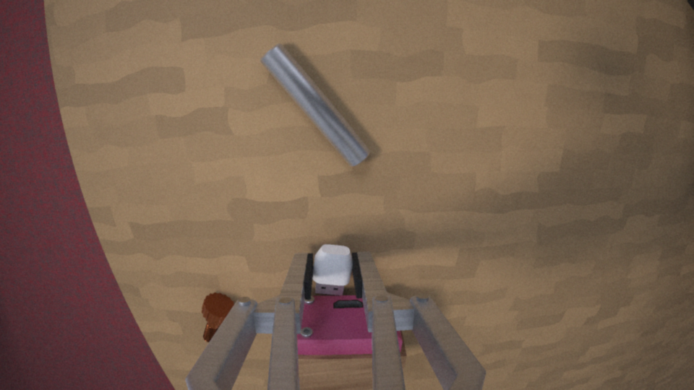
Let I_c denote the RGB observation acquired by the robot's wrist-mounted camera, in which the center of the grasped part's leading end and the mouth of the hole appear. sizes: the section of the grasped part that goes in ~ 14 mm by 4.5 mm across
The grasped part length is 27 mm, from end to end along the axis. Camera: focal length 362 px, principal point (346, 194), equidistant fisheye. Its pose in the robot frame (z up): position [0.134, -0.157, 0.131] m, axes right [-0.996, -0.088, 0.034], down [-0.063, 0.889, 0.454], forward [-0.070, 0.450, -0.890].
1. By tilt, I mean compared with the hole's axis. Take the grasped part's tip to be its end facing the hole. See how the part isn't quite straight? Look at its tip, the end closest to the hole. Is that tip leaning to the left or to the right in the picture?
Left

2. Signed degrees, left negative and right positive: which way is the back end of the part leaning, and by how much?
+8.5°

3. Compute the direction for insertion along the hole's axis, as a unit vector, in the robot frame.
[-0.08, 1.00, 0.00]

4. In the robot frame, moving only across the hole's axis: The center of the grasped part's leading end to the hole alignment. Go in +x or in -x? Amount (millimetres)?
-x, 10.1 mm

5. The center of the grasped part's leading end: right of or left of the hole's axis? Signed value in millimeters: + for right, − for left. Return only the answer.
-10.2

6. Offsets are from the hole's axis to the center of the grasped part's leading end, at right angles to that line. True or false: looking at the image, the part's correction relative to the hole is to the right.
True

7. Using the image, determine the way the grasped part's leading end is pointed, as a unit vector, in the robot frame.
[0.07, 1.00, 0.00]

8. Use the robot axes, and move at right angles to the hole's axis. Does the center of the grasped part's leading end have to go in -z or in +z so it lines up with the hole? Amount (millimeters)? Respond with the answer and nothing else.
-z, 0.6 mm

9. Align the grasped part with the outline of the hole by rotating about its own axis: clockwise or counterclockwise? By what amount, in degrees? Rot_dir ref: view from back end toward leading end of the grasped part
clockwise, 0.7°

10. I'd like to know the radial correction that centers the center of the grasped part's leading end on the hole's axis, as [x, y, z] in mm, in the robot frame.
[-10.1, -0.8, -0.6]

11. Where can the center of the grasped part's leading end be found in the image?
(328, 291)

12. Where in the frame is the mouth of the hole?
(348, 304)

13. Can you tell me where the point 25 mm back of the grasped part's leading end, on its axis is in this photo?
(335, 252)

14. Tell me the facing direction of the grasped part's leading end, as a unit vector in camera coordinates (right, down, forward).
[-0.15, 0.88, 0.44]

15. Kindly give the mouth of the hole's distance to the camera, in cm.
19.5 cm

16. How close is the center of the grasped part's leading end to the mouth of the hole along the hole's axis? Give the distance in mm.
9.7 mm

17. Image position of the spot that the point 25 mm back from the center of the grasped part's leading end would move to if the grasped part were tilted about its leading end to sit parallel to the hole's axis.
(327, 252)

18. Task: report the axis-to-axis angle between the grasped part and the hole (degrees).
8.5°
